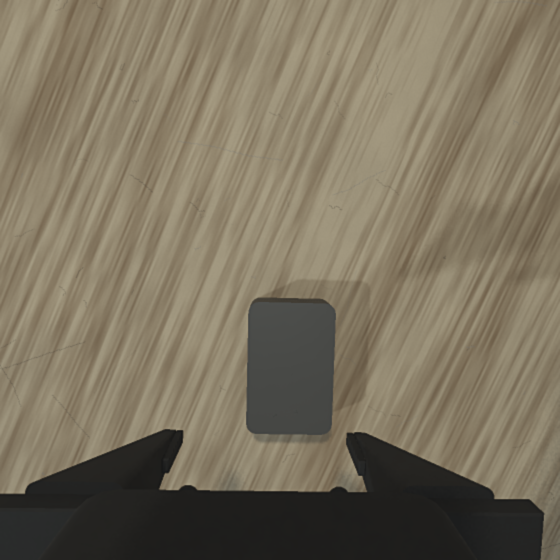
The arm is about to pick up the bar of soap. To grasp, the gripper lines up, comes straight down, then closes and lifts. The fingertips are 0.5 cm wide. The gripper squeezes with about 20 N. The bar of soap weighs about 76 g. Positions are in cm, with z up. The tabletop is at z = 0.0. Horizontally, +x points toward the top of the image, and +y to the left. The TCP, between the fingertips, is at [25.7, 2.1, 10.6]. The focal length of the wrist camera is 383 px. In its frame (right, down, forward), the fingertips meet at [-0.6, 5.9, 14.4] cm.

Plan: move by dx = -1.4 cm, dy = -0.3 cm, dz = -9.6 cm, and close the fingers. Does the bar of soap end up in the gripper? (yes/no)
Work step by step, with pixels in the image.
Open fingertips: [223, 383] and [320, 385]
Their height above the table: 1.0 cm
Way in: a finger hits the bar of soap at [324, 396].
Answer: no
